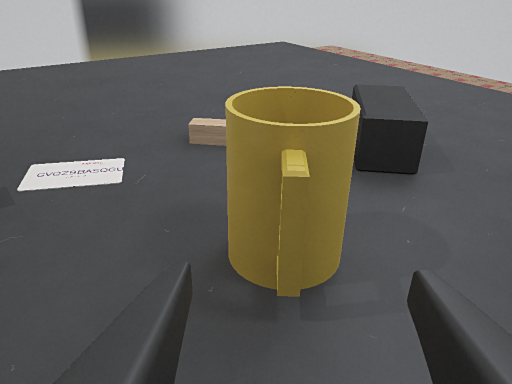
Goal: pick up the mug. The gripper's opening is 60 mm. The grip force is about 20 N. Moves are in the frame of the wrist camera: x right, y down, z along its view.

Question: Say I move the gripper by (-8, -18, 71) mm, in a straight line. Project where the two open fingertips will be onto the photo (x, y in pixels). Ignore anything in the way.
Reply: (196, 204) and (332, 209)

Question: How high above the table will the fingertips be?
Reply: 80 mm

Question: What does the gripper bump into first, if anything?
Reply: Nothing

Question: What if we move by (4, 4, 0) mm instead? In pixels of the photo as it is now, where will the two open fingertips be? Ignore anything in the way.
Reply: (204, 292) and (423, 300)

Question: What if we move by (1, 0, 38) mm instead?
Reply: (211, 257) and (376, 263)

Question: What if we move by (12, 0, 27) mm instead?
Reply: (238, 262) and (417, 268)

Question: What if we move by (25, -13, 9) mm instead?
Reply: (280, 228) and (483, 234)

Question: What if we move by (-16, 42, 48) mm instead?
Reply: (169, 360) and (323, 367)

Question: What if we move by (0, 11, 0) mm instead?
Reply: (191, 317) and (410, 325)

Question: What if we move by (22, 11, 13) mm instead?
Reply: (269, 304) and (466, 312)
